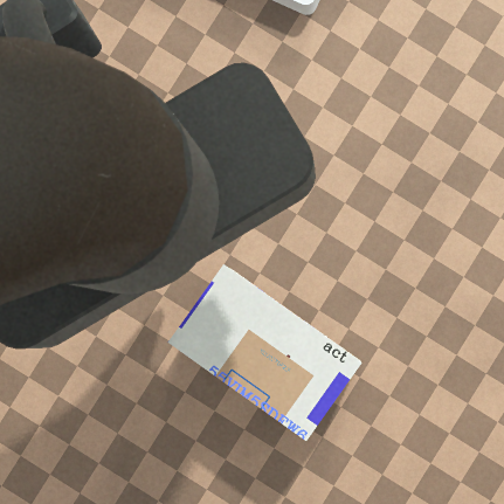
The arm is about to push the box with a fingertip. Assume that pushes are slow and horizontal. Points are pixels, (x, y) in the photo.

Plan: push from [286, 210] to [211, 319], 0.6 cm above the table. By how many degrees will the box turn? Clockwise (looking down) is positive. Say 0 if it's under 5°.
-38
